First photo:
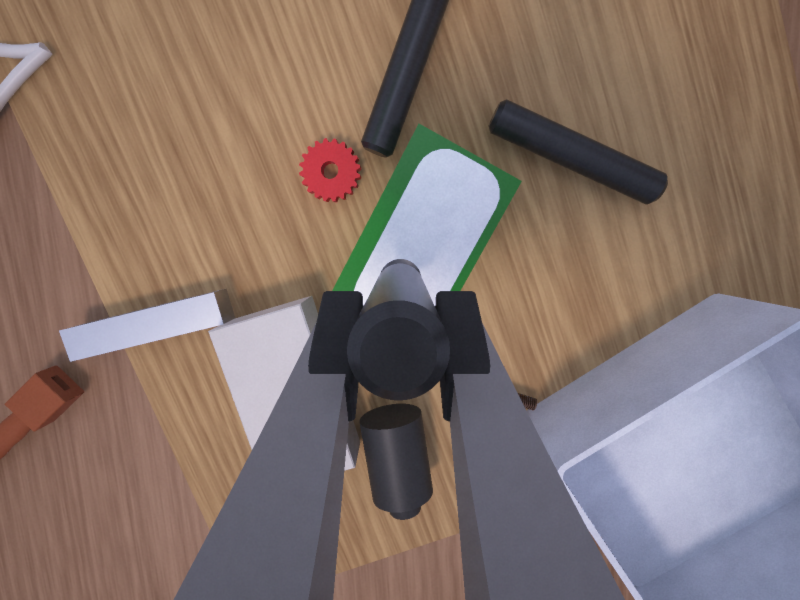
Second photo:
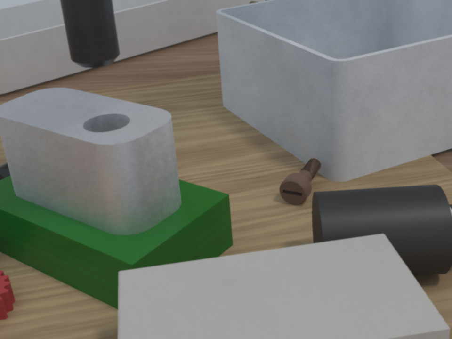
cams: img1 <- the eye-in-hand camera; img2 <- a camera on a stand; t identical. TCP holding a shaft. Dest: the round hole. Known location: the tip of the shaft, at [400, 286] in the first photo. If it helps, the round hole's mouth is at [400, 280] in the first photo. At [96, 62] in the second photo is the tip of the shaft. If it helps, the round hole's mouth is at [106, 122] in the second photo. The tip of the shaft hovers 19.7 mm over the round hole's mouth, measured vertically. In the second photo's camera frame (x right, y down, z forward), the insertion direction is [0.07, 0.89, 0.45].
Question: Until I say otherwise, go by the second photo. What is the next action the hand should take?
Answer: It's lined up and straight, so slide it straight in.
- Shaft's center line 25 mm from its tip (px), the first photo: [399, 298]
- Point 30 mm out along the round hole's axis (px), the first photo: [400, 290]
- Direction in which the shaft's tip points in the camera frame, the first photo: [0.00, -0.15, 0.99]
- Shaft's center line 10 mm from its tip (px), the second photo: [91, 29]
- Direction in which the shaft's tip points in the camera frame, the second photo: [0.07, 0.89, 0.45]
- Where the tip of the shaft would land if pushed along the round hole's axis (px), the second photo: [106, 122]
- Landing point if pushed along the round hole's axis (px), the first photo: [400, 280]
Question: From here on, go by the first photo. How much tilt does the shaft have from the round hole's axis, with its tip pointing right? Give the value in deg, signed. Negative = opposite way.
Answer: -0.1
